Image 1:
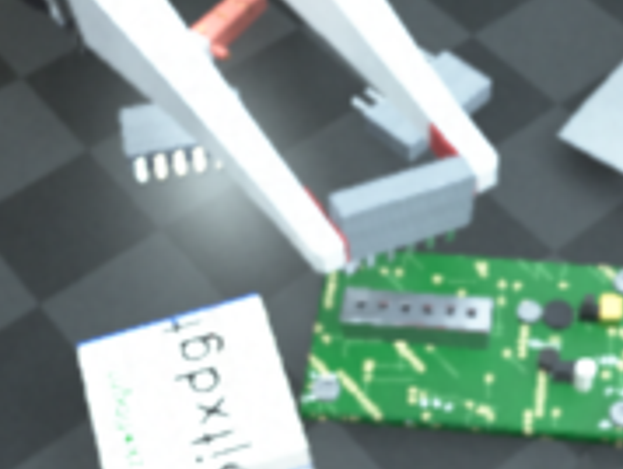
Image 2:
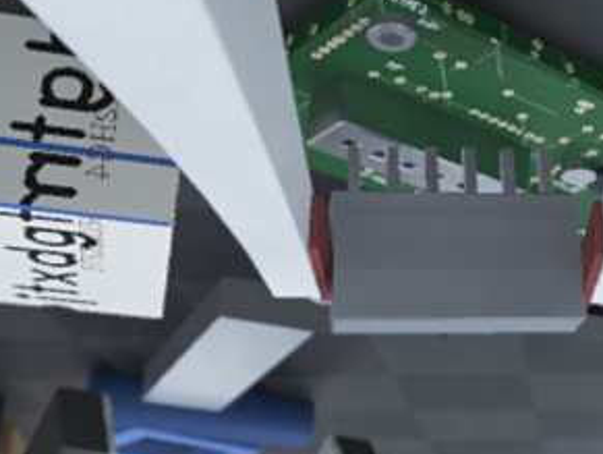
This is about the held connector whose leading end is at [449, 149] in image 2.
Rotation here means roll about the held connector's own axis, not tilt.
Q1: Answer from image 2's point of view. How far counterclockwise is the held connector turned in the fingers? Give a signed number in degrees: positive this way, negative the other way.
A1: -9
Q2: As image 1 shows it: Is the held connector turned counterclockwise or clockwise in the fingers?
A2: Clockwise
